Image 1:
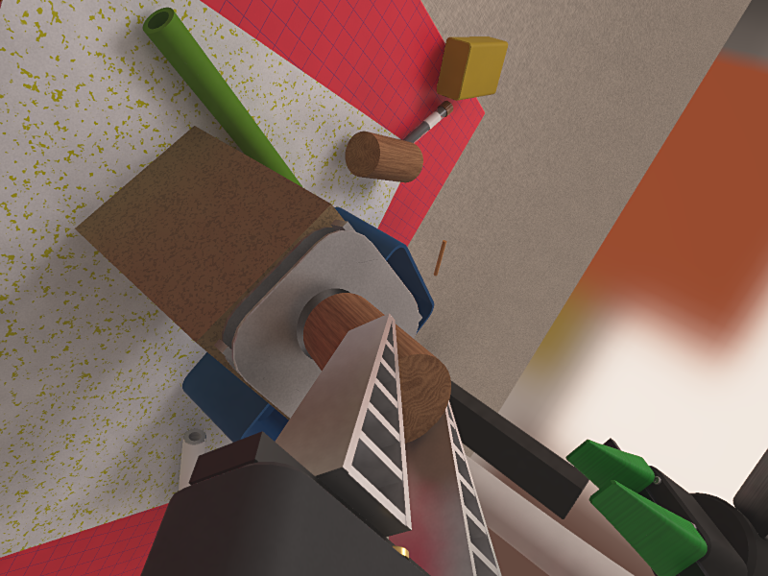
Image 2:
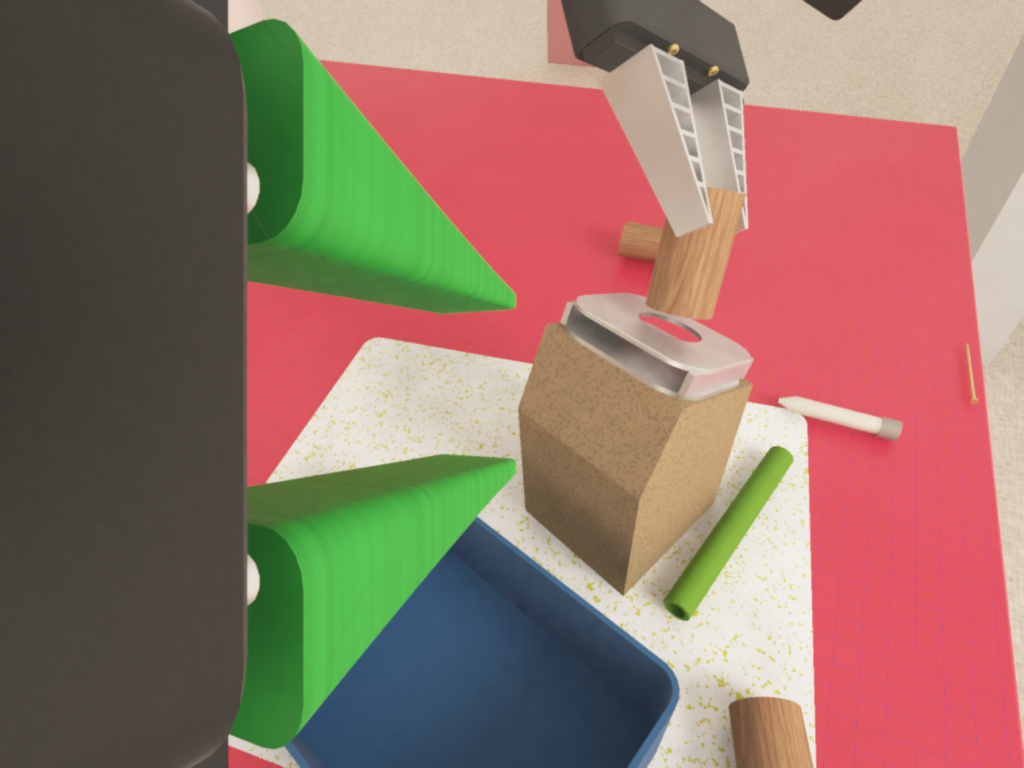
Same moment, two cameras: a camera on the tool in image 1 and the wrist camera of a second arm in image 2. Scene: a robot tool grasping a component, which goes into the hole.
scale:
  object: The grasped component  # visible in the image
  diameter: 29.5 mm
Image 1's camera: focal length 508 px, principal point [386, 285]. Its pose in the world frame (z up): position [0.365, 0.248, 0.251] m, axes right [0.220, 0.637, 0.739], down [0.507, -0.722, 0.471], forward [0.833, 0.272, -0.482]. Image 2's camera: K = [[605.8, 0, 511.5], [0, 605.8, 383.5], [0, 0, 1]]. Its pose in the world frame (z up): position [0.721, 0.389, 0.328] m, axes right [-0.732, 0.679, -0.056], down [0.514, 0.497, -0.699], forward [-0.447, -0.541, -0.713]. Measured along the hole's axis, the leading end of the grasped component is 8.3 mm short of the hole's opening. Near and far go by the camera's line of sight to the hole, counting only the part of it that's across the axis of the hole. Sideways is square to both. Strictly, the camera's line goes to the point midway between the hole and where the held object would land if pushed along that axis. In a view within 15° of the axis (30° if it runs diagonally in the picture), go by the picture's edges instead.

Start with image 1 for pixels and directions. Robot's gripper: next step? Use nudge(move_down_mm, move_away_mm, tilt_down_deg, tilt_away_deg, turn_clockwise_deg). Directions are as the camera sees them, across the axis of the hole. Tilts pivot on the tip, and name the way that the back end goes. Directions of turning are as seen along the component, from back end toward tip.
nudge(0.3, 1.0, -10, 2, 0)
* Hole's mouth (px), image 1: [332, 326]
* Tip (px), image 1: [341, 329]
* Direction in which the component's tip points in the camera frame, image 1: [-0.45, -0.32, 0.84]
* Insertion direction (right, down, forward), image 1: [-0.56, -0.19, 0.81]
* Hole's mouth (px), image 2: [670, 326]
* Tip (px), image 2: [678, 310]
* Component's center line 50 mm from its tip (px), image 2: [708, 194]
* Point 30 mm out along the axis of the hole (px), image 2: [697, 264]
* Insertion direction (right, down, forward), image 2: [-0.28, 0.86, 0.43]
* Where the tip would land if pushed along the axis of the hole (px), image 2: [671, 326]
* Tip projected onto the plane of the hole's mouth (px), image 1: [330, 324]
